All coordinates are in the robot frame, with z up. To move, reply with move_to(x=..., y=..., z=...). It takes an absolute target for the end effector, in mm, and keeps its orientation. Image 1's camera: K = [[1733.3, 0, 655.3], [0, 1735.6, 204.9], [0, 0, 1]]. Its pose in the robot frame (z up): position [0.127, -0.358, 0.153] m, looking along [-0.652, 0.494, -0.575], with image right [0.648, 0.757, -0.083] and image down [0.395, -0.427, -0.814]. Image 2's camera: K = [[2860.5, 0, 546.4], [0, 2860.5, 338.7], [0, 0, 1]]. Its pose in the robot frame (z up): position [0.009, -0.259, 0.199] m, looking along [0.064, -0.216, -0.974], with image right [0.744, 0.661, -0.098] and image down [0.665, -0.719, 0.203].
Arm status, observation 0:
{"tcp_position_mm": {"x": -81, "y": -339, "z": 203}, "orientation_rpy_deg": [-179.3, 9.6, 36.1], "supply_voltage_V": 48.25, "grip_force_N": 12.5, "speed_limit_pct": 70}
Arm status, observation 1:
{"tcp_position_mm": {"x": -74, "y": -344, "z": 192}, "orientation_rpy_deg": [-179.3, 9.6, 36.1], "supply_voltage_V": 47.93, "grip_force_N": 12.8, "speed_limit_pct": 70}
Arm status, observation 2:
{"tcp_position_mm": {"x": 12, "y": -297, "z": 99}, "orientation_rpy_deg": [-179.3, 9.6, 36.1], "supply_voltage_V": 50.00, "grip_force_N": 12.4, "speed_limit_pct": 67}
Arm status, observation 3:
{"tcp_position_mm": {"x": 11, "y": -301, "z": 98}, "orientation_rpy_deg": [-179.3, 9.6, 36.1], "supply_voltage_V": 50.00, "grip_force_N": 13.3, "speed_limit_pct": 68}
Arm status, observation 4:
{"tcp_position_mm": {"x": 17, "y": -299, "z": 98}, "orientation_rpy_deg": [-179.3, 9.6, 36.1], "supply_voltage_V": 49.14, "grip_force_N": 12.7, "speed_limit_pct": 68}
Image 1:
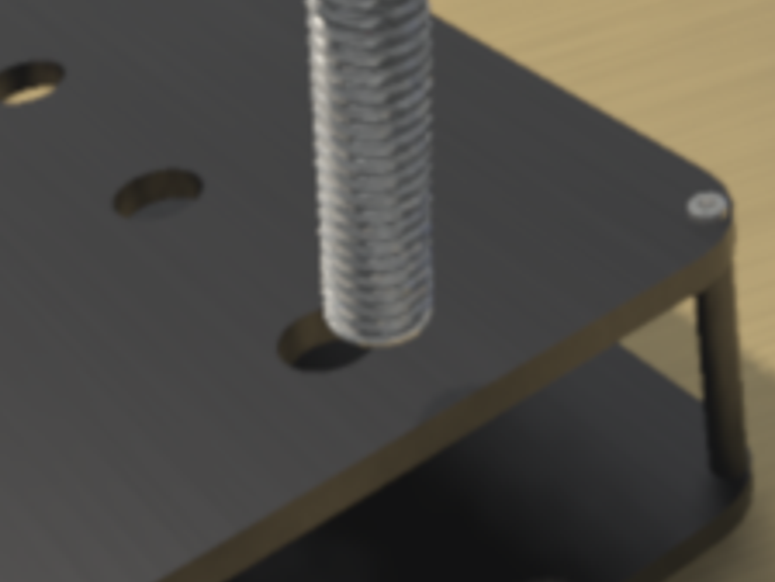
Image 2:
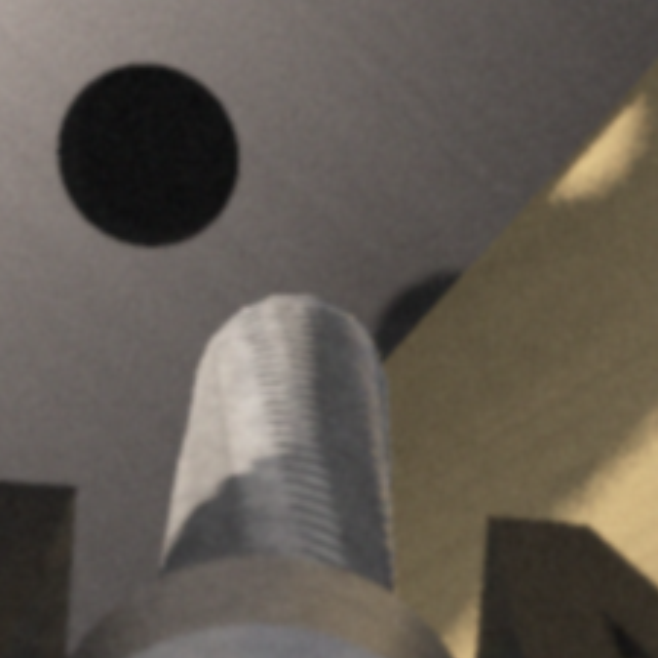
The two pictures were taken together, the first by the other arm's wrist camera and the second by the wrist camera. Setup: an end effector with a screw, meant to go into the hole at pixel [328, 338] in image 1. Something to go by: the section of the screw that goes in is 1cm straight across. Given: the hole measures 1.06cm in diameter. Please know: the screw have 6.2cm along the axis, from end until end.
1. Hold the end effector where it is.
move_to(x=17, y=-299, z=98)
